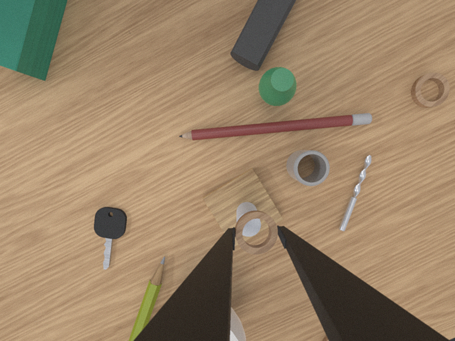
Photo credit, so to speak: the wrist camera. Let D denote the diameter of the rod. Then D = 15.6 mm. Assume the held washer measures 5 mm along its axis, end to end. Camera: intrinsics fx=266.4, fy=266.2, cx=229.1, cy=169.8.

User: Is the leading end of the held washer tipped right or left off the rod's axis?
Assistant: Left
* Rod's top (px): (248, 224)
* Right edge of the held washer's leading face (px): (274, 226)
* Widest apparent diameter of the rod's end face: 24 px
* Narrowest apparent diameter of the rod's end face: 24 px
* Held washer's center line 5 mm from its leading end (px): (256, 233)
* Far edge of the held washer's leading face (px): (258, 250)
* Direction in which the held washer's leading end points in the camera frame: [-0.11, -0.02, 0.99]
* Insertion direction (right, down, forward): [0.03, -0.09, 1.00]
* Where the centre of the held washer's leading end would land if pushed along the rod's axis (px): (253, 224)
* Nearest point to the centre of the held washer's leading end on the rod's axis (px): (249, 230)
